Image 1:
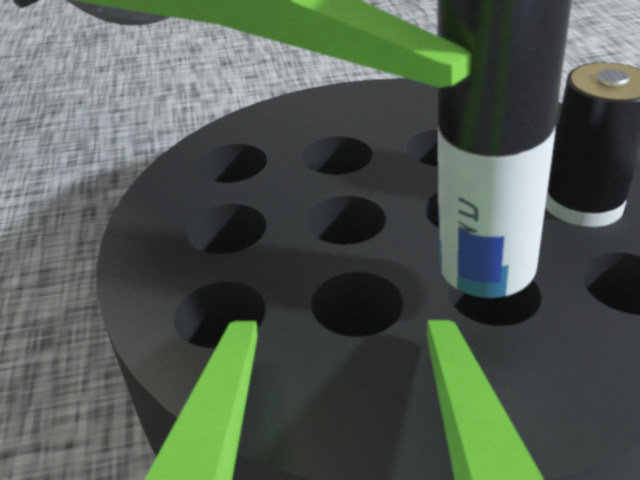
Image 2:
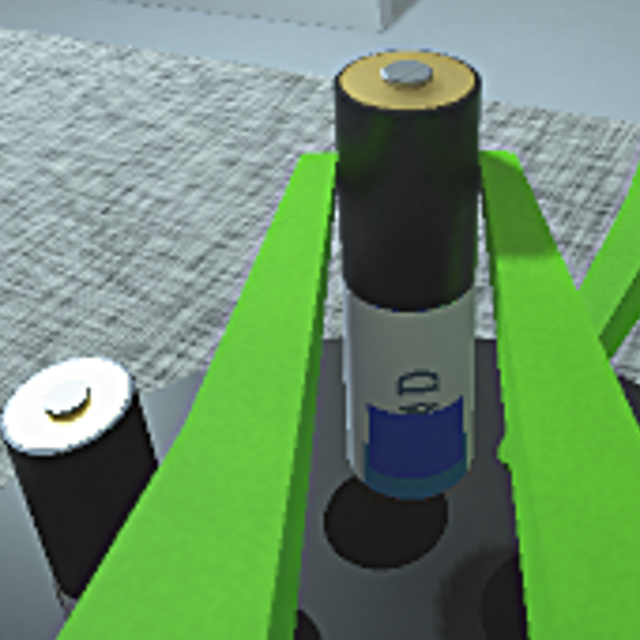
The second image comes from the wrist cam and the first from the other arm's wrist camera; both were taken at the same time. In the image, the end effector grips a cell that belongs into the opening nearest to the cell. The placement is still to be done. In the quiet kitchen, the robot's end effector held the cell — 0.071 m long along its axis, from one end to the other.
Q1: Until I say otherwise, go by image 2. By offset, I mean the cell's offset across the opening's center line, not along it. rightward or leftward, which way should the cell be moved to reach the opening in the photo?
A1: leftward
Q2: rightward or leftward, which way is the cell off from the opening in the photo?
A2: rightward
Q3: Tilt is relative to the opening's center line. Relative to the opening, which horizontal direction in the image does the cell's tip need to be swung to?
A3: Right
